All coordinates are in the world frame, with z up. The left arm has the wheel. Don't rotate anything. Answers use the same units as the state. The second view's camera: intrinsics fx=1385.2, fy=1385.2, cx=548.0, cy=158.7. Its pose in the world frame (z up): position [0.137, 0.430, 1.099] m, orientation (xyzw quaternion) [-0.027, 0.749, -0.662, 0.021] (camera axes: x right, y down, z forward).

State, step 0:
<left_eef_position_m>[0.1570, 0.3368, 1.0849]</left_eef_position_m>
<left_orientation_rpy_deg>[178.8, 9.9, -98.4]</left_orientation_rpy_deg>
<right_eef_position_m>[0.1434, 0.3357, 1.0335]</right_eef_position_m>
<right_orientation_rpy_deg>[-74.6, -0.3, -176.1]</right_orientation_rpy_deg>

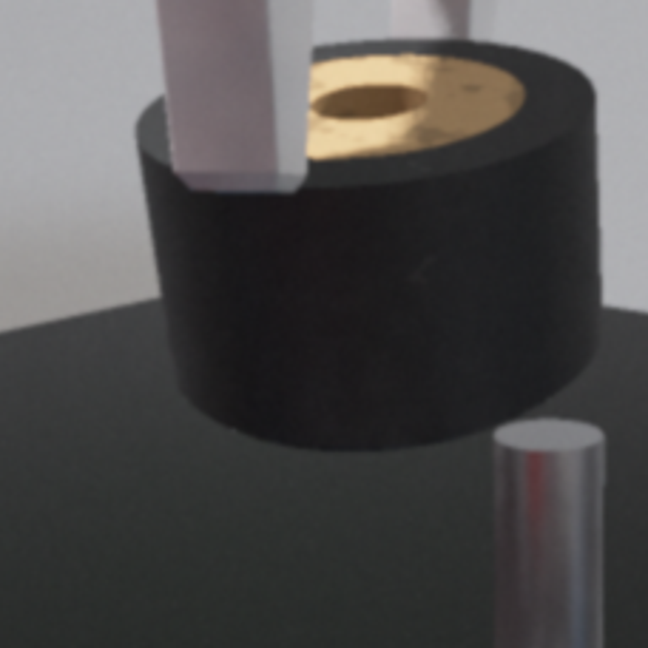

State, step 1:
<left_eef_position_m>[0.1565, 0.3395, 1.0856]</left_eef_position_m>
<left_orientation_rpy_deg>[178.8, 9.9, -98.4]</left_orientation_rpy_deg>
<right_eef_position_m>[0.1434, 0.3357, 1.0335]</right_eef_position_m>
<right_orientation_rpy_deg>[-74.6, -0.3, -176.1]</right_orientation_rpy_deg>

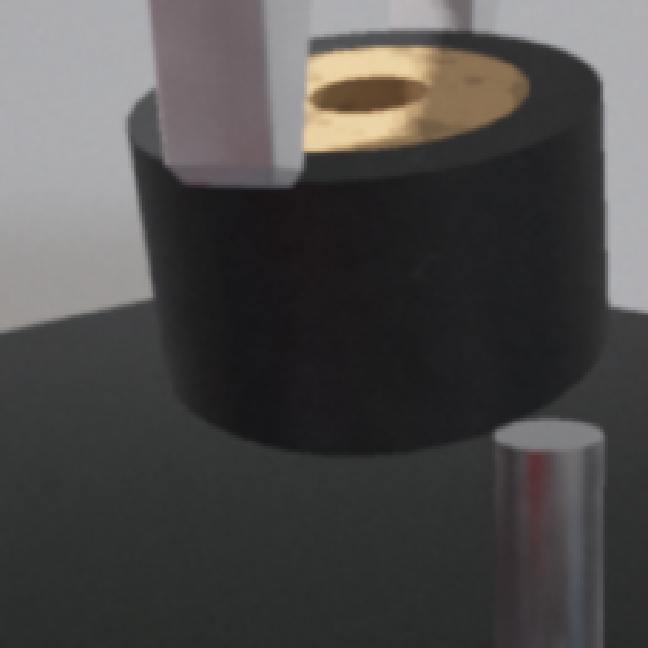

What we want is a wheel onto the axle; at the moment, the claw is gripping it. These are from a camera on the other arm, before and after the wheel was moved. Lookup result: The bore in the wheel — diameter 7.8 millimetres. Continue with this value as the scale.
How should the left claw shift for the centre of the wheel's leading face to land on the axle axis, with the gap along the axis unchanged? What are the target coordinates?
[0.1455, 0.3406, 1.0857]

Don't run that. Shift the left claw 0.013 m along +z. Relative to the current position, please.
[0.0000, 0.0000, 0.0130]
